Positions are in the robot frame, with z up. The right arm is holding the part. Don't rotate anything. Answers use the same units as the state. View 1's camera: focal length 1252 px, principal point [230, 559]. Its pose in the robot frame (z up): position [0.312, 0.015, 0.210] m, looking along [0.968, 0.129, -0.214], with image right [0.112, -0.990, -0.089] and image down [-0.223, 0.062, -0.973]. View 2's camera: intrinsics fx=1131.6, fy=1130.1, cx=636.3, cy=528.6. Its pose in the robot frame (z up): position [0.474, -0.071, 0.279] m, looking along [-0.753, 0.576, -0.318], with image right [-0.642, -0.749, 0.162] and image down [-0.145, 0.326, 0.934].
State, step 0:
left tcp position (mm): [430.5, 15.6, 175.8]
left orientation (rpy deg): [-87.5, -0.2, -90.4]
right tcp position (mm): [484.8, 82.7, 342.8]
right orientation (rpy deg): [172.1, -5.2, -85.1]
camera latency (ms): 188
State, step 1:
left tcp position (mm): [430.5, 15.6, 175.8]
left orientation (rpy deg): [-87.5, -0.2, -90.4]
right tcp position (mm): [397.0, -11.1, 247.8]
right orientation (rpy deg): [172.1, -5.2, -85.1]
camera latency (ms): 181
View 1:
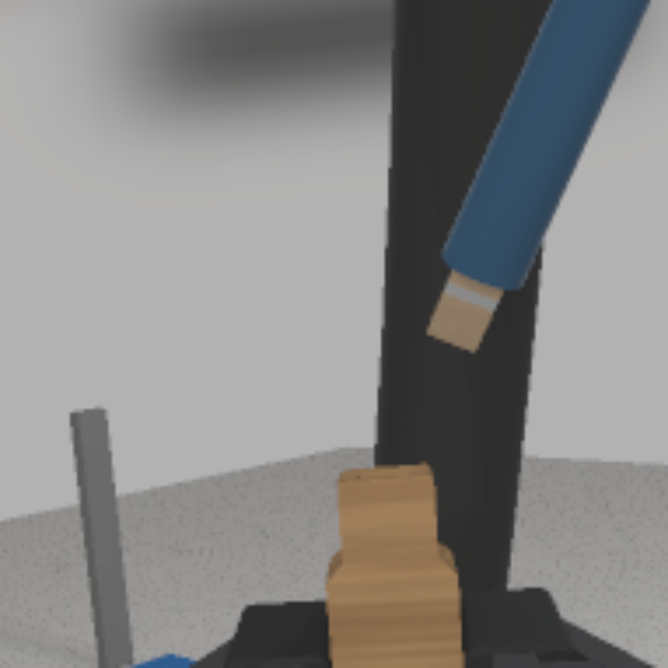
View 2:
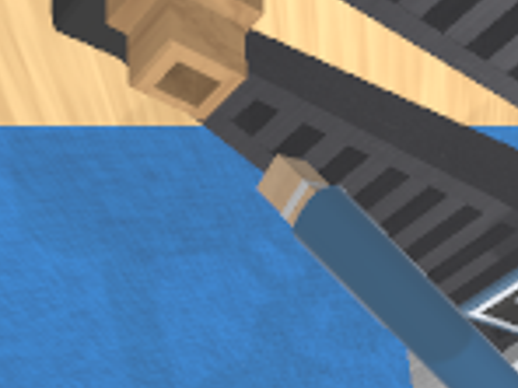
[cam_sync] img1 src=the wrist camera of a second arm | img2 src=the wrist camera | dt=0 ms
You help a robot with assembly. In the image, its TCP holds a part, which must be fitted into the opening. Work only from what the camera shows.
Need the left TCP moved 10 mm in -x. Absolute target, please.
[420.5, 15.6, 175.8]
